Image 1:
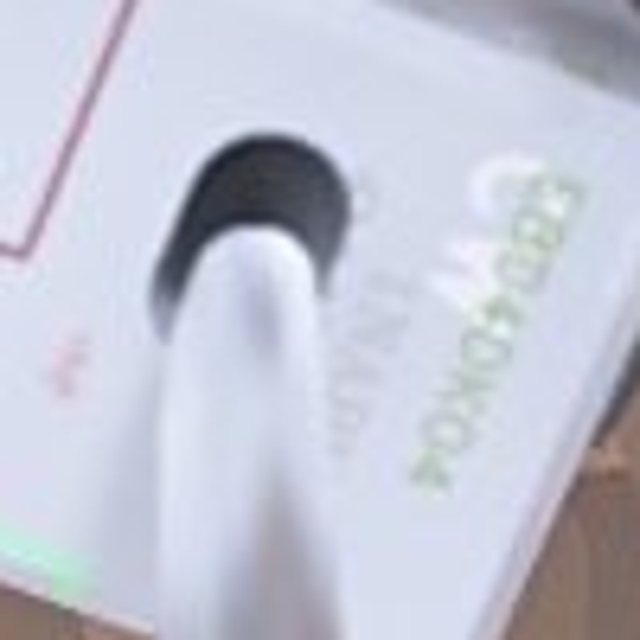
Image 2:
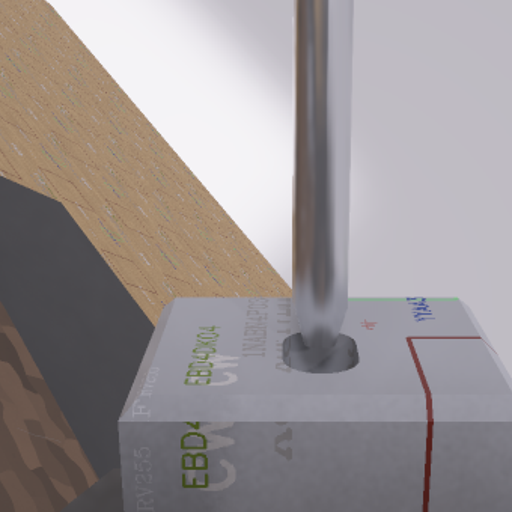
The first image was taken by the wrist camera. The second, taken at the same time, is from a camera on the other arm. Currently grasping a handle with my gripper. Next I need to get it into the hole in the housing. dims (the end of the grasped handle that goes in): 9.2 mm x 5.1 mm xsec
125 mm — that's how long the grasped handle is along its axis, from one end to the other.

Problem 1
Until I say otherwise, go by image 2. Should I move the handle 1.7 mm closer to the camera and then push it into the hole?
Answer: Not yet. Tilt the handle's back end 5° closer to the camera, pivoting on its leading end. Roll it 4° clockwise, as seen from its back end. Then make that move, and guide it straight in.
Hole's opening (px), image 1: (249, 255)
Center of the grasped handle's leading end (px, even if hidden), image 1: (236, 293)
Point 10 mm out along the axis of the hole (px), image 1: (262, 323)
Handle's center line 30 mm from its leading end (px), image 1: (247, 598)
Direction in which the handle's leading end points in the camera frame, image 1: [-0.02, -0.34, 0.94]
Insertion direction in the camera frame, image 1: [-0.06, -0.27, 0.96]
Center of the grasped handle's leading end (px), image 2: (318, 340)
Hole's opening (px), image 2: (320, 350)
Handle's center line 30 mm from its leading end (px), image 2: (322, 25)
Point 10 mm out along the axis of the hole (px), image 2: (321, 252)
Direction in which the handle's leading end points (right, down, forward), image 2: [0.00, 0.97, 0.24]
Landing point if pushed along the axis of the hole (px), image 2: (318, 344)
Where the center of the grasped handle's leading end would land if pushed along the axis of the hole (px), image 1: (236, 290)
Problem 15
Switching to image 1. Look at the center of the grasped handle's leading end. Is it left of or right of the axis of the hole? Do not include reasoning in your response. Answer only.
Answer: Left
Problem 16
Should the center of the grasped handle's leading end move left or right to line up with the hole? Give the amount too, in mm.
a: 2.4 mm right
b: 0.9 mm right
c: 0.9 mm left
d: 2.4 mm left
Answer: b
